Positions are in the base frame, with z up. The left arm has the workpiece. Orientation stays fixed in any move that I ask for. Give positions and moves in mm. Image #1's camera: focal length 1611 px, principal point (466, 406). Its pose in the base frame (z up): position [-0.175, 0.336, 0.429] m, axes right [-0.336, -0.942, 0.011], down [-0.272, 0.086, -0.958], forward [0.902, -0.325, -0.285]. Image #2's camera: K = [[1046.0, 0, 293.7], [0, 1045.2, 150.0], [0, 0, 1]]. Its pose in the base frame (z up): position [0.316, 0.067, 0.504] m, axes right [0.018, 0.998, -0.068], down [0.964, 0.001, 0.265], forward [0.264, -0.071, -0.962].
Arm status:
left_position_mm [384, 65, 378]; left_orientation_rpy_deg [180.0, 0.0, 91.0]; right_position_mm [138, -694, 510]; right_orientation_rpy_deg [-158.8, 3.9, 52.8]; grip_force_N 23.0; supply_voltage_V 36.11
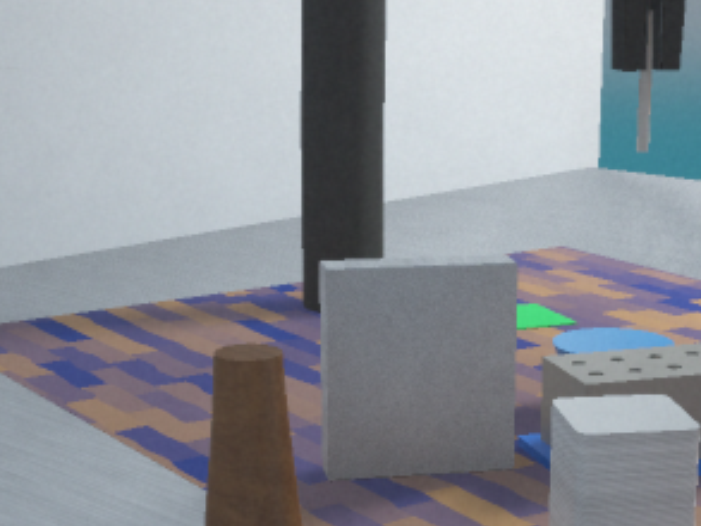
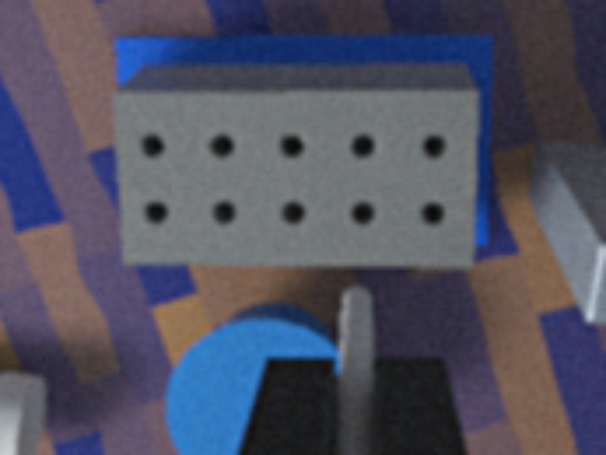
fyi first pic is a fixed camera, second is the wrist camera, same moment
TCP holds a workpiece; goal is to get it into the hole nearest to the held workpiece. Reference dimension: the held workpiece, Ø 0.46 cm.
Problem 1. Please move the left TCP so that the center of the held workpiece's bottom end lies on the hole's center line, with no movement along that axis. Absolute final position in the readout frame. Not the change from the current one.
[382, 66, 378]
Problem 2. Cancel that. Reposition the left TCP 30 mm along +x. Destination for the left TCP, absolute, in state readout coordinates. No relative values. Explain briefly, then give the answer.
Now at [384, 65, 378]
Move by [30, 0, 0]
x: 384 + 30 = 414
y: 65 + 0 = 65
z: 378 + 0 = 378
=> [414, 65, 378]
